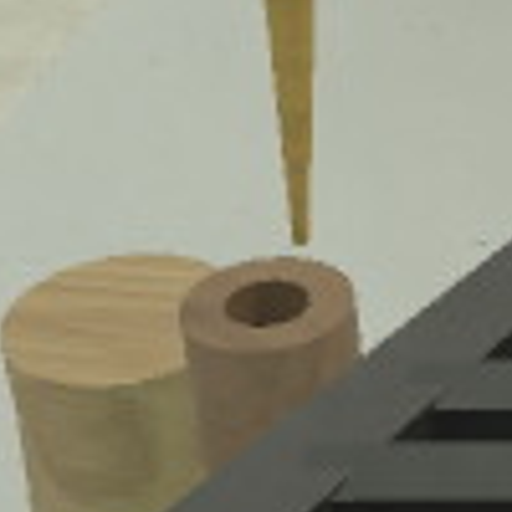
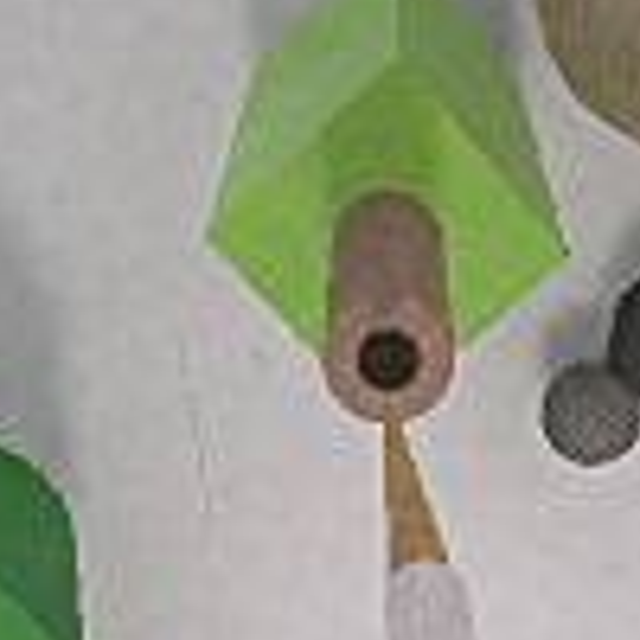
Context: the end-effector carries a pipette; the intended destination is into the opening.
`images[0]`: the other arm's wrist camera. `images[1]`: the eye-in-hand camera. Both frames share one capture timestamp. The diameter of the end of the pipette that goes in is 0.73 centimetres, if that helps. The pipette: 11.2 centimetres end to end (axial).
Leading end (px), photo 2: [388, 408]
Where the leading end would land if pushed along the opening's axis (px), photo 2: [388, 390]
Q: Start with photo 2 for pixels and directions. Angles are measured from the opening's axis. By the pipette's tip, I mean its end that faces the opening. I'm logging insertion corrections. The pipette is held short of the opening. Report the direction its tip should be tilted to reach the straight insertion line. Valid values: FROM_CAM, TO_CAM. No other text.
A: FROM_CAM
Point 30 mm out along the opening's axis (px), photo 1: [229, 19]
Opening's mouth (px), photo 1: [267, 303]
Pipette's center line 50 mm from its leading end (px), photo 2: [427, 615]
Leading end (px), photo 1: [300, 243]
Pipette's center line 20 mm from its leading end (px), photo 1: [292, 45]
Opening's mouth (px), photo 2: [388, 360]
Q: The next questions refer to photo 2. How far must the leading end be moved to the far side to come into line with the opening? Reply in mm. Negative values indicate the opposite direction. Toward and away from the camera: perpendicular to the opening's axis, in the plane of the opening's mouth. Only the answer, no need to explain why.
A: -3.8
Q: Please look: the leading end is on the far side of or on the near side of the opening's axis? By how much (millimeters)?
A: Far side, 3.8 mm
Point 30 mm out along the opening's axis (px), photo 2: [389, 451]
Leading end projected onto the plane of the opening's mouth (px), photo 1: [307, 299]
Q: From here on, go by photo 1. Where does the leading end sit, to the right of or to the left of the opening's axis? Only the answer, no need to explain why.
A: Right
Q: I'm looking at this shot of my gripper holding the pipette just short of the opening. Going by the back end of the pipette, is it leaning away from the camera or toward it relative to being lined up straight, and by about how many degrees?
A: Away from the camera, 4°
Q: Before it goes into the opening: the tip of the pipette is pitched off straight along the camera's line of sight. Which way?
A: Toward the lens
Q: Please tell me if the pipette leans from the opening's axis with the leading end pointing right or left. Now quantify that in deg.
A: Left, 4 degrees
